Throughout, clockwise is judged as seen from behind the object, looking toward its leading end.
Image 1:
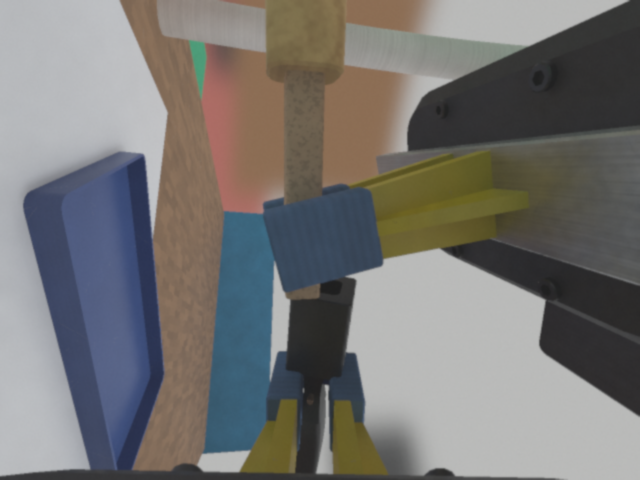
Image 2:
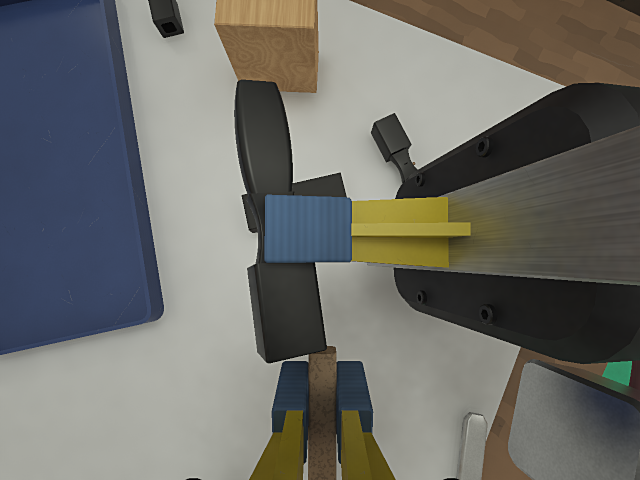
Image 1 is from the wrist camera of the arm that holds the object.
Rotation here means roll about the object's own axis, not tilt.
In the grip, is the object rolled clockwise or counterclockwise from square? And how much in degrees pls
counterclockwise, 10°
